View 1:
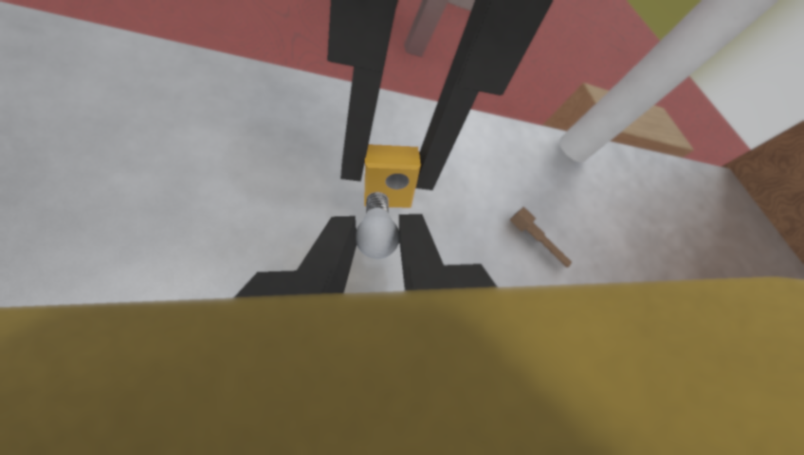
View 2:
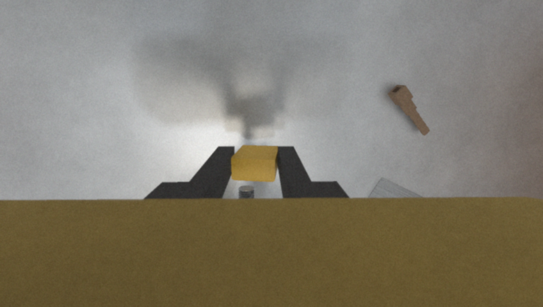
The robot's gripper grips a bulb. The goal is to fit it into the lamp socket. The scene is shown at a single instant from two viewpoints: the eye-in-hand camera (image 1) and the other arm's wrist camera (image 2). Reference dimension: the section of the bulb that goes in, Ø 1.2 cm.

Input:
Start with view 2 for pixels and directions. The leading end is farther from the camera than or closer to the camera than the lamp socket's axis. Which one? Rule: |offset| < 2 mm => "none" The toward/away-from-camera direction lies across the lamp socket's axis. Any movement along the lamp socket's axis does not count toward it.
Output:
Farther

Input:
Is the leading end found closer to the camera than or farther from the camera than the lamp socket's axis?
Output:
Farther

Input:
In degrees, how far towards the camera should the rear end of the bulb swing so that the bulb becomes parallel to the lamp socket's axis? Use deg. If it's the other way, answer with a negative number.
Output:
-5
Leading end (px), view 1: [377, 199]
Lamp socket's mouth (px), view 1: [397, 181]
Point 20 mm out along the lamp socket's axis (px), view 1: [398, 210]
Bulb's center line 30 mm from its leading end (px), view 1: [377, 244]
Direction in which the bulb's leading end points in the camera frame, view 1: [-0.06, -0.77, 0.64]
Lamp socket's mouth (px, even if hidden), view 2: [260, 175]
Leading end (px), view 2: [246, 187]
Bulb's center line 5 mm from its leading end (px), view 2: [246, 194]
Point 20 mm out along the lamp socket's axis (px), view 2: [260, 201]
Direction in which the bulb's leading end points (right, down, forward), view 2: [0.02, -0.98, -0.19]
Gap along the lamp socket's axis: 10.9 mm
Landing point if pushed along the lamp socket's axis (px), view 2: [246, 173]
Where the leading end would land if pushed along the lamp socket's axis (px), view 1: [377, 184]

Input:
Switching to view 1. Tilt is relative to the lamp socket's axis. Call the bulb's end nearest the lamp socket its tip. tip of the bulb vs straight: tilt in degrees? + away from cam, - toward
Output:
+5°

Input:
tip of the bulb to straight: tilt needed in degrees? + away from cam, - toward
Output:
-5°
